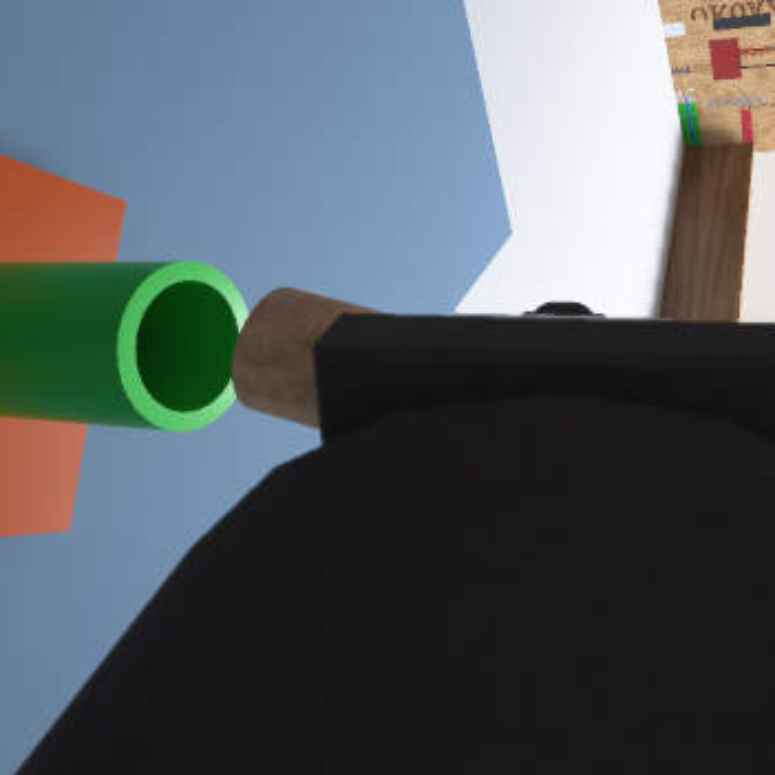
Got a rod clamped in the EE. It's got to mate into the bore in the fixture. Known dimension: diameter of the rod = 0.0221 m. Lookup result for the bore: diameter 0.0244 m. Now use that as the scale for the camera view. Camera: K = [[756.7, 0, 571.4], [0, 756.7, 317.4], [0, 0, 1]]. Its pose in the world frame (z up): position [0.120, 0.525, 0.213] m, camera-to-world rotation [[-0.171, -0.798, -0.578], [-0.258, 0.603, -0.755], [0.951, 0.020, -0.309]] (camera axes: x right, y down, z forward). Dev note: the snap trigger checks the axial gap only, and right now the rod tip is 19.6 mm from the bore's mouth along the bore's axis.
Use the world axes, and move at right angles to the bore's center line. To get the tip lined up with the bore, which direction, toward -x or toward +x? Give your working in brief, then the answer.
Move toward the bottom of the picture ≈ 0.2 mm, along [-0.76, 0.65, 0.00]
Move away from the viewer ≈ 1.7 mm, along [-0.65, -0.76, 0.00]
x: 0.2 × -0.76 + 1.7 × -0.65 = -1.3 mm
Answer: -x
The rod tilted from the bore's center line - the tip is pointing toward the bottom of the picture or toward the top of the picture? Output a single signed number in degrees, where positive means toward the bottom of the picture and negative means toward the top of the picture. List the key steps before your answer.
Tip at (274, 348)
10 mm back along its center line: (325, 362)
If it were straight, that would be at (322, 350)
The difference has a component of 12.6 px toward the bottom of the picture
At about 5.86 px/mm, that's 12.6 / 5.86 = 2.2 mm
Its tail end leans asin(2.2 / 10) = 13° that way, so its tip points toward the top of the picture
Answer: -13
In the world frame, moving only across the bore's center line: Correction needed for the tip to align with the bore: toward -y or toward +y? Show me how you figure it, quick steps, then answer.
Move toward the bottom of the picture ≈ 0.2 mm, along [-0.76, 0.65, 0.00]
Move away from the viewer ≈ 1.7 mm, along [-0.65, -0.76, 0.00]
y: 0.2 × 0.65 + 1.7 × -0.76 = -1.2 mm
Answer: -y
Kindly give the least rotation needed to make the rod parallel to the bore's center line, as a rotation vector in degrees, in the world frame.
[2, 14, 0]
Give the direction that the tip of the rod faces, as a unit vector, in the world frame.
[0.25, -0.04, -0.97]
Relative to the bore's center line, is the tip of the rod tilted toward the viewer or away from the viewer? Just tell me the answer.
Toward
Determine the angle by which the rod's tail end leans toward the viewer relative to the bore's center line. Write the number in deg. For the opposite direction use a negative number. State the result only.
-8
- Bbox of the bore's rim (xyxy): [135, 280, 239, 412]
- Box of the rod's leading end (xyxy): [231, 286, 310, 409]
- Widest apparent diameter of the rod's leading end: 128 px
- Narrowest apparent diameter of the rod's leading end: 69 px
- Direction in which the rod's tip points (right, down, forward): [-0.95, -0.24, 0.19]
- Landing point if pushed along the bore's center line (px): (184, 344)
